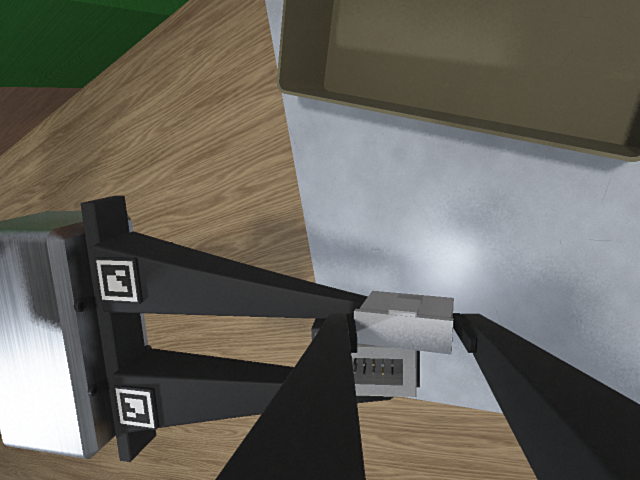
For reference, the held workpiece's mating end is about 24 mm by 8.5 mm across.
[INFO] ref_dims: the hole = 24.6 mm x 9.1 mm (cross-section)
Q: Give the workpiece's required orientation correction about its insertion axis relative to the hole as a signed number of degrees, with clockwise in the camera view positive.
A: -2°
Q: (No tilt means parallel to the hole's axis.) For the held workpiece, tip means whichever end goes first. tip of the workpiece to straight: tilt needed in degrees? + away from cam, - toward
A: -2°
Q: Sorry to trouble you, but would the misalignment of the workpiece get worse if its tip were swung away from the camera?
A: Yes
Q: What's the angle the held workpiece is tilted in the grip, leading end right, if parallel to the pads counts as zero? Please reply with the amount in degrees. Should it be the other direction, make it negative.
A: 16
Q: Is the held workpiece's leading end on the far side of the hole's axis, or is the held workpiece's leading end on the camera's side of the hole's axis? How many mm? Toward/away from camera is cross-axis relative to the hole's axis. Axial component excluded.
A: 23 mm to the camera's side
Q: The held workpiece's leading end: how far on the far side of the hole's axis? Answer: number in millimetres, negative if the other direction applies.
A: -23
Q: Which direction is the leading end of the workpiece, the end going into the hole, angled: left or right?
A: right
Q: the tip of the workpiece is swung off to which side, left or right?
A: right
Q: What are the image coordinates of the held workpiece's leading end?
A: (411, 307)
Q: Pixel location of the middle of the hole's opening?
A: (363, 371)
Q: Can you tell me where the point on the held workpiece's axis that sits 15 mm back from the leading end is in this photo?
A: (404, 325)
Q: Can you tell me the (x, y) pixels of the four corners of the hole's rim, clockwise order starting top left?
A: (324, 357), (402, 359), (403, 385), (325, 383)
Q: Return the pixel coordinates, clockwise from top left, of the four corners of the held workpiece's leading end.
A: (372, 290), (454, 297), (452, 325), (372, 316)
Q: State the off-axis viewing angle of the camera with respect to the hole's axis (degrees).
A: 28
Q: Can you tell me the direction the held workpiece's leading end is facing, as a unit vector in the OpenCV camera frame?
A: [0.30, -0.19, 0.93]
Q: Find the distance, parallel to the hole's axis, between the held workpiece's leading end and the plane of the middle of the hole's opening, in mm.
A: 2 mm
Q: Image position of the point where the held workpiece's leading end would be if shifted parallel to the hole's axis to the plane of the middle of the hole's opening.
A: (411, 305)
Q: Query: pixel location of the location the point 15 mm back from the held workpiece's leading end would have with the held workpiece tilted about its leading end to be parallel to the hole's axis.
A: (413, 327)
